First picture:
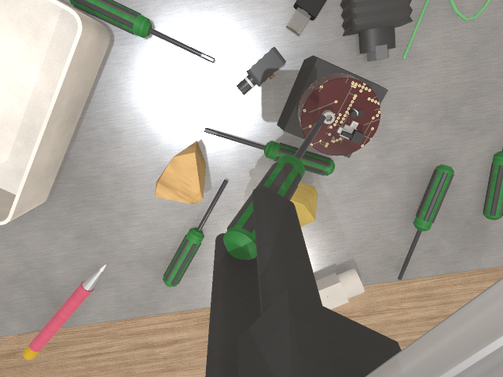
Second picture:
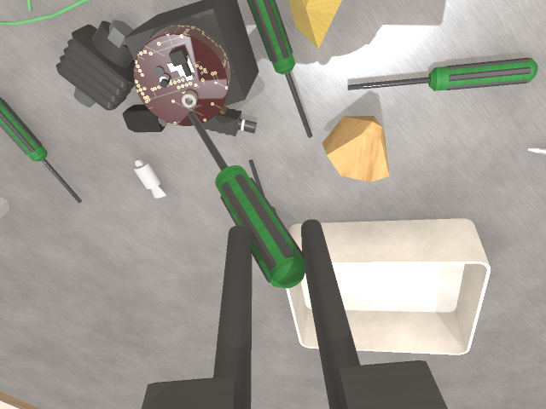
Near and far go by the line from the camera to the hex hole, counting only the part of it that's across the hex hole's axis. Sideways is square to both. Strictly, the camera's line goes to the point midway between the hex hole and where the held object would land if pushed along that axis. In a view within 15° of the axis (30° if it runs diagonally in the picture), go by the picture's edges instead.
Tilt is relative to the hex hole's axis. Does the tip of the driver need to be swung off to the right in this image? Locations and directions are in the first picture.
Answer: No.

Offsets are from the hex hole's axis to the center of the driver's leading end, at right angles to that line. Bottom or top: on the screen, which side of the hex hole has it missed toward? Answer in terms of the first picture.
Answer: top

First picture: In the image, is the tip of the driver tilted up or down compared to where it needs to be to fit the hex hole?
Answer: up

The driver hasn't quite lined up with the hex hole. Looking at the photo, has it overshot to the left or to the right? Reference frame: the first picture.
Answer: It has overshot to the left.

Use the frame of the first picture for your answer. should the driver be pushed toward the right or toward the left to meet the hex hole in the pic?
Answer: toward the right
